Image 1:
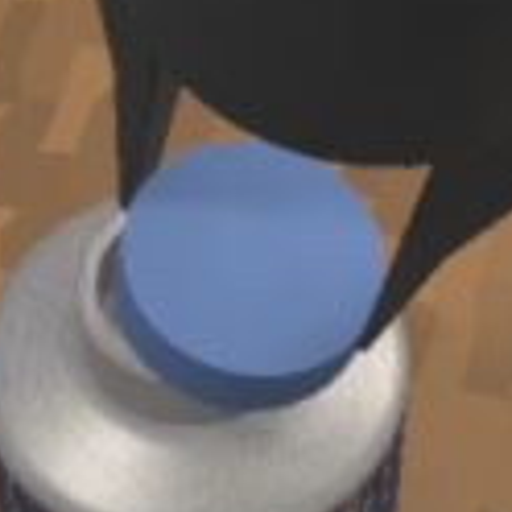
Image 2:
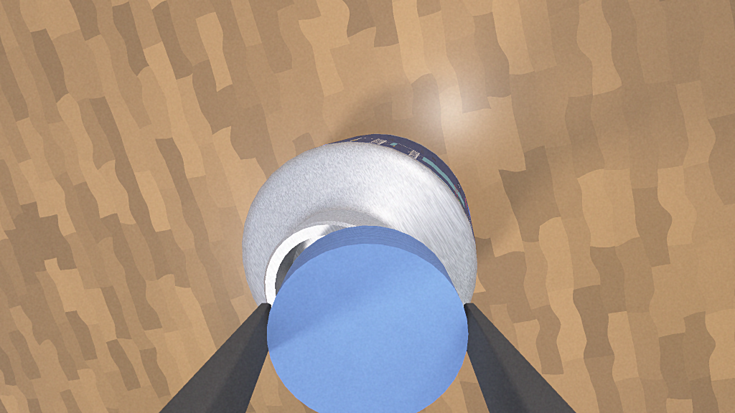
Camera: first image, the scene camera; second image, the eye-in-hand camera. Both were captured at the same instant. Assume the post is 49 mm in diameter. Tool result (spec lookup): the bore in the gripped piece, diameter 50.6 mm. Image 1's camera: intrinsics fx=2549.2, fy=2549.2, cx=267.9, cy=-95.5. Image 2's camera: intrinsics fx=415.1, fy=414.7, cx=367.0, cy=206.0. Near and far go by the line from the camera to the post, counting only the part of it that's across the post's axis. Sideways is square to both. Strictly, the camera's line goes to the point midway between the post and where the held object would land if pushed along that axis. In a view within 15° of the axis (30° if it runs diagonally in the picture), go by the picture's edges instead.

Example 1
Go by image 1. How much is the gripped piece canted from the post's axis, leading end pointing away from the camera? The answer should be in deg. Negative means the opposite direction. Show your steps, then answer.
Leading end at (241,292)
10 mm back along its center line: (249,269)
If it were straight, that would be at (241,264)
The difference has a component of 4.5 px nearer to the camera
At about 4.1 px/mm, that's 4.5 / 4.1 = 1.1 mm
Its rear end leans asin(1.1 / 10) = 6° that way, so its leading end points further from the camera
=> 6

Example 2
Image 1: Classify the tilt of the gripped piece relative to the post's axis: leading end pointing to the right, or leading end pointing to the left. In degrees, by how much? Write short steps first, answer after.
Leading end at (241,292)
10 mm back along its center line: (249,269)
If it were straight, that would be at (241,264)
The difference has a component of 7.8 px to the right
At about 4.93 px/mm, that's 7.8 / 4.93 = 1.6 mm
Its rear end leans asin(1.6 / 10) = 9° that way, so its leading end points to the left
=> 9° left

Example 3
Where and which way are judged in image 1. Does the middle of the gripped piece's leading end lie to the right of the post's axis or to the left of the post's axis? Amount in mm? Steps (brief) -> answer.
Leading end at (241,292), post at (191,281)
Gap along the axis ≈ 6.1 mm
Pushed straight on, it lands at (241,309)
Its miss has a component of 49.5 px to the right
Scale that way ≈ 4.8 px/mm
Offset = 49.5 / 4.8 = 10.3 mm
=> 10.3 mm right

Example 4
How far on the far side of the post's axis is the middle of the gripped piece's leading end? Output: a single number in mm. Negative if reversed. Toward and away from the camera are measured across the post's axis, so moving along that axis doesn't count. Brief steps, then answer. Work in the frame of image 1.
Image 1: leading end at (241,292), post at (191,281)
Image 2: leading end at (367,309), post at (333,294)
Let g be the gap along the axis, d the offset away from image 1's camera, and s the offset to the right in image 1
s ≈ 10.3 mm
In image 1 it looks -2.6 mm out along the axis: 0.56 g + 0.83 d - 0.01 s = -2.6
In image 2 it looks -1.9 mm out along the axis: 0.49 g - 0.42 d - 0.76 s = -1.9
Solving: g = 6.0 mm, d = -7.1 mm
=> -7.1
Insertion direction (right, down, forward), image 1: [-0.01, 0.68, 0.73]
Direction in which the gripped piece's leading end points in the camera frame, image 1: [-0.17, 0.59, 0.79]
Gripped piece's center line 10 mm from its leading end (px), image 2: (367,326)
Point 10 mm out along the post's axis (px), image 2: (324,308)
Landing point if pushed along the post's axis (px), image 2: (371,300)
